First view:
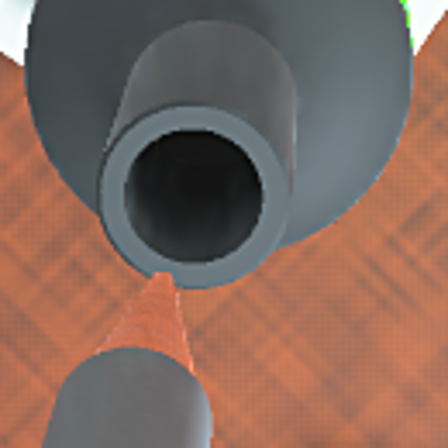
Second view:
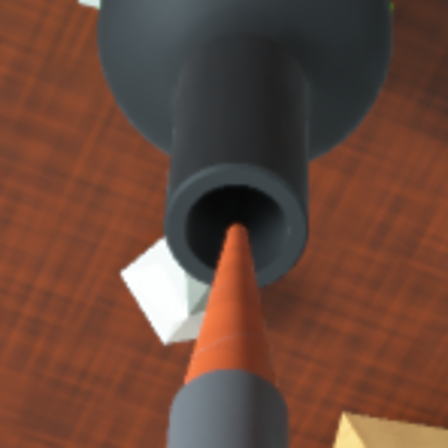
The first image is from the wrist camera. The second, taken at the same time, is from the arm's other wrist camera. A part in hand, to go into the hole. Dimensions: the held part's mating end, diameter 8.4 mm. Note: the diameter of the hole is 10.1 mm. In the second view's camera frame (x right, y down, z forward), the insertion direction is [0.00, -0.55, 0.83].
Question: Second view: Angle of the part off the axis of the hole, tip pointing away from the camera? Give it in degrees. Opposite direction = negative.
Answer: 0.0
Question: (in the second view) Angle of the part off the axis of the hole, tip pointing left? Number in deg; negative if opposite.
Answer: 0.0
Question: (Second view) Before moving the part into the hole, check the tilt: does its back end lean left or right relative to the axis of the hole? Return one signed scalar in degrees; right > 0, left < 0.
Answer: 0.0
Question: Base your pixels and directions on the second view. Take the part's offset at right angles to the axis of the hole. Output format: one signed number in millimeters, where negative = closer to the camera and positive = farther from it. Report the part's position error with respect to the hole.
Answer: -4.5
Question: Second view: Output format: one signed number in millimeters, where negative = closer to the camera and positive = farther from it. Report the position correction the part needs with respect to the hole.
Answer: 4.5
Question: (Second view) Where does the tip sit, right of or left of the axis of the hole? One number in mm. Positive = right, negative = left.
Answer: 0.1
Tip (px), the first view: [162, 282]
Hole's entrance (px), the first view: [193, 196]
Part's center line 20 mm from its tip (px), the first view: [143, 369]
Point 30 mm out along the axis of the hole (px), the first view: [169, 315]
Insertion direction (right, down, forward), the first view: [0.05, -0.23, 0.97]
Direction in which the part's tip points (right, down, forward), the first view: [0.05, -0.23, 0.97]
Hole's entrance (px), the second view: [236, 230]
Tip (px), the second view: [237, 232]
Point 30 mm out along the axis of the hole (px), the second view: [228, 402]
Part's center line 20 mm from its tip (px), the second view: [232, 348]
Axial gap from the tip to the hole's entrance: 8.4 mm
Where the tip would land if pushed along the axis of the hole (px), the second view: [239, 189]
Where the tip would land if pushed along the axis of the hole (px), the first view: [168, 250]
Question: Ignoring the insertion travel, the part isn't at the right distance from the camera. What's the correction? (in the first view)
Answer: Bring it closer to the camera.
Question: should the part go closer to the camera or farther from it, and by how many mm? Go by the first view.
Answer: closer to the camera, 4.4 mm
